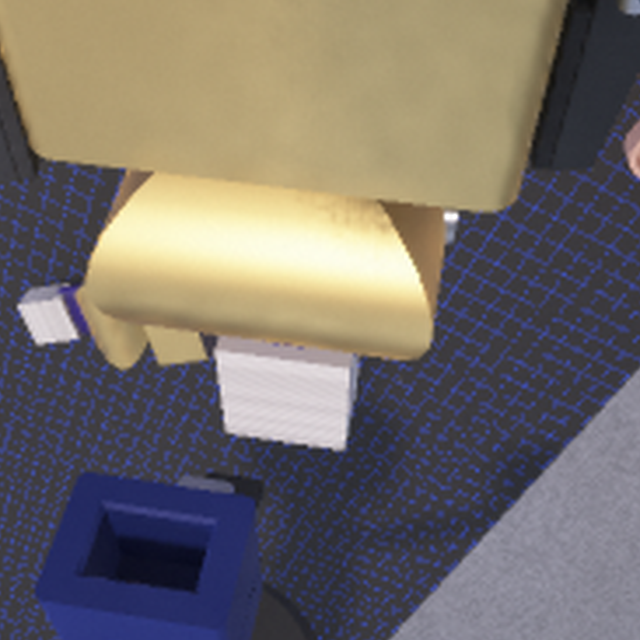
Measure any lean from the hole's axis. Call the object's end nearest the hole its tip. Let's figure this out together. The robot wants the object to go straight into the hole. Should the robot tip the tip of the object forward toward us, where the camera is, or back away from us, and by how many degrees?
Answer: Forward toward us, 1.9 degrees.

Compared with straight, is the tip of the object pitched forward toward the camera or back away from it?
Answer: The tip is pitched back away from the camera.

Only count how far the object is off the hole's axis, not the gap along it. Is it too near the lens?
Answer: No

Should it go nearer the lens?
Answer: Yes

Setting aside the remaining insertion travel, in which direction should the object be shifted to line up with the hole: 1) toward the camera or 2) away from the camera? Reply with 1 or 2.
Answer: 1

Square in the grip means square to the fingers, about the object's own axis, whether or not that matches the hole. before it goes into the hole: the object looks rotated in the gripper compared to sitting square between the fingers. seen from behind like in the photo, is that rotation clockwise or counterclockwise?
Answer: clockwise

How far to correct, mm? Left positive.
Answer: 30 mm

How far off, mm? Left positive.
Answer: -30 mm

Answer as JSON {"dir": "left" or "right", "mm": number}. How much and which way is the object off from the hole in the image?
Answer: {"dir": "right", "mm": 30}
